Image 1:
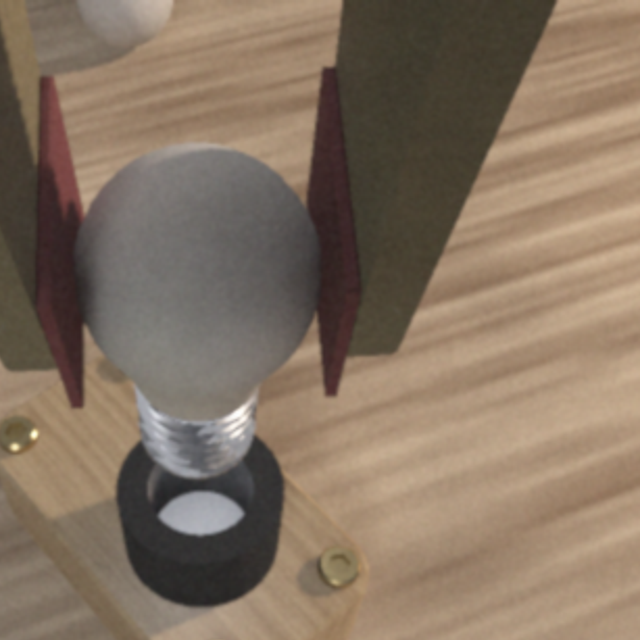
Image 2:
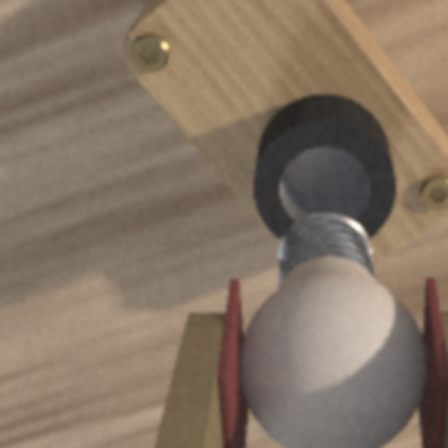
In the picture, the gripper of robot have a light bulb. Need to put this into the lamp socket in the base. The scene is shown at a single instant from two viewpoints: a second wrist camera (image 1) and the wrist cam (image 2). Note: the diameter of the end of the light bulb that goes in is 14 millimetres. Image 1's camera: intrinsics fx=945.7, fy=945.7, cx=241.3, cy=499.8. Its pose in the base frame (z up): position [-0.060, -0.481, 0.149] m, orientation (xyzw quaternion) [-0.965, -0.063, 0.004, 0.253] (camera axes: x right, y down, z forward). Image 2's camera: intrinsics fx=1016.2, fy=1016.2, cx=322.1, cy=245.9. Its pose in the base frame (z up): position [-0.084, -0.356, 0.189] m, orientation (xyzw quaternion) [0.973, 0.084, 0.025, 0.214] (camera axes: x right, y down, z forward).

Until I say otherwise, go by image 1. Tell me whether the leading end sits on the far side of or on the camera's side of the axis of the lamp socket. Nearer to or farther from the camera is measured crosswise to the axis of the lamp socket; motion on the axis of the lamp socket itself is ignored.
Camera's side
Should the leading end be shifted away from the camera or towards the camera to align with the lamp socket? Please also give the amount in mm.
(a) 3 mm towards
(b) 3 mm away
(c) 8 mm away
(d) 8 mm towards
b
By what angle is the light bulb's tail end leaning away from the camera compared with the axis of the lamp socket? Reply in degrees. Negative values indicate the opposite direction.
-4
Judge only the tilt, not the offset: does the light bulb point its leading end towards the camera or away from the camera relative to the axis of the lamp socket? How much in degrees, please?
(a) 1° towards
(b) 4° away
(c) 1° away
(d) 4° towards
b
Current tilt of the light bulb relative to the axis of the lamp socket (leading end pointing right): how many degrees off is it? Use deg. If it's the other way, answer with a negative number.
-1
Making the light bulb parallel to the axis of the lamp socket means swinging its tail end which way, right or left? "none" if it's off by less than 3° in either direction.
none
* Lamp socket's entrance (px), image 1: (200, 487)
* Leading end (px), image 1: (196, 430)
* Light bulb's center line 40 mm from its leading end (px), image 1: (199, 186)
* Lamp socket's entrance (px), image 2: (324, 189)
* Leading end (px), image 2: (324, 252)
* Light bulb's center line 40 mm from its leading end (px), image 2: (337, 422)
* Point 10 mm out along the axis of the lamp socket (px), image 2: (325, 213)
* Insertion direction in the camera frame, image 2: [-0.01, -0.42, 0.91]
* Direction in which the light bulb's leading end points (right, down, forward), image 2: [-0.03, -0.48, 0.88]
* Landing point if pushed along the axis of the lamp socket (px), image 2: (323, 204)
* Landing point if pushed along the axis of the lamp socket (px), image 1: (199, 504)
